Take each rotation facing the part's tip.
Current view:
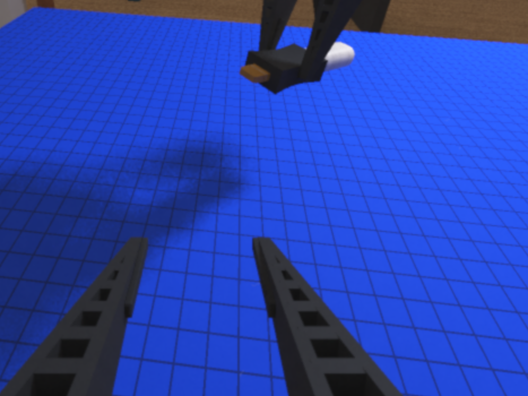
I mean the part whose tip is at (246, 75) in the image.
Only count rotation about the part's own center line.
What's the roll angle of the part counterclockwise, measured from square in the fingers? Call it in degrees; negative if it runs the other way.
-15

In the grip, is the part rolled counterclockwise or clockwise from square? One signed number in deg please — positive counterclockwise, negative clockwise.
-15
